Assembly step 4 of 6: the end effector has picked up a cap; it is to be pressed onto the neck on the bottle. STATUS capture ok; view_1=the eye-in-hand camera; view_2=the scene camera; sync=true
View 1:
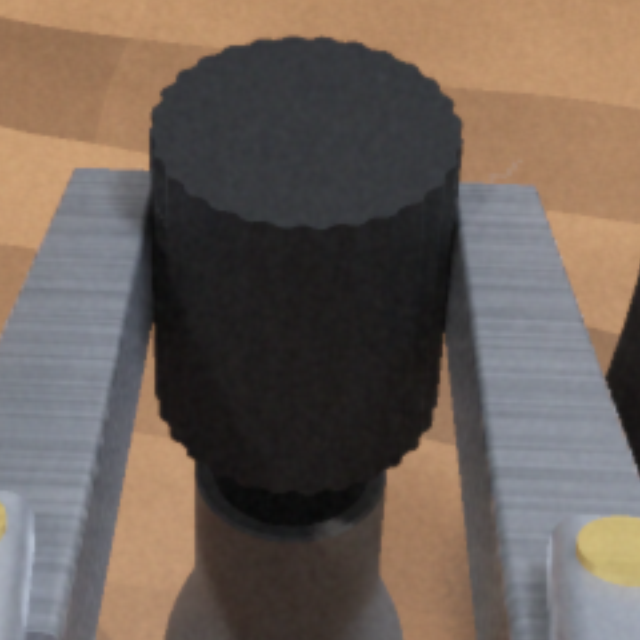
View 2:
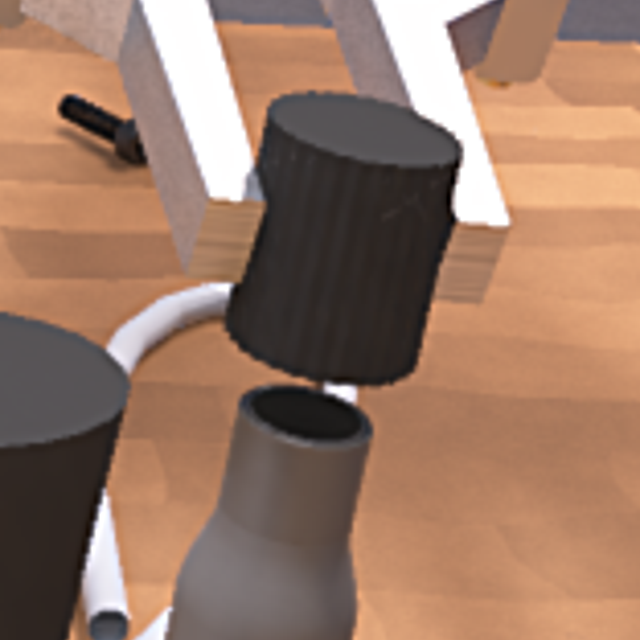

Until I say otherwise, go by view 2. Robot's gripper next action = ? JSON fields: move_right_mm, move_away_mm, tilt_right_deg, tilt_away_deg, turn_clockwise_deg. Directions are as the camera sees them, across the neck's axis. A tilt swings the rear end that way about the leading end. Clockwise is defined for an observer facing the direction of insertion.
{"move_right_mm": 0.1, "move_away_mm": 0.1, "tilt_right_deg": 0, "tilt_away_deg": 0, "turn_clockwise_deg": 0}
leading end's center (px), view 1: (296, 387)
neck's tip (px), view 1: (290, 465)
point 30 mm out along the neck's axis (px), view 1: (303, 125)
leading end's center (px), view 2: (320, 342)
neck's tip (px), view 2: (306, 413)
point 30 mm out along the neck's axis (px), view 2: (368, 126)
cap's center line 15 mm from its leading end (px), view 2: (351, 198)
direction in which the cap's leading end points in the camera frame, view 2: [-0.18, 0.95, 0.27]
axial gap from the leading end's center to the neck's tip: 7.6 mm
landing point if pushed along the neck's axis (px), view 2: (304, 414)
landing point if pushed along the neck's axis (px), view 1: (293, 465)
